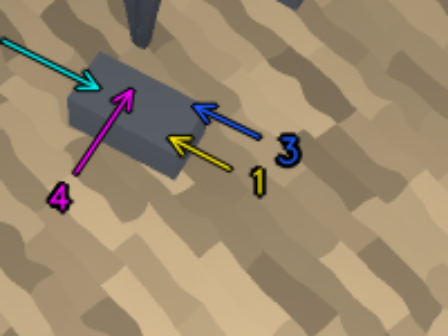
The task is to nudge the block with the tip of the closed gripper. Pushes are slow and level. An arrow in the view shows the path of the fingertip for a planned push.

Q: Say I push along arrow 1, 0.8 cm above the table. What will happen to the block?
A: It slides along with almost no turn.
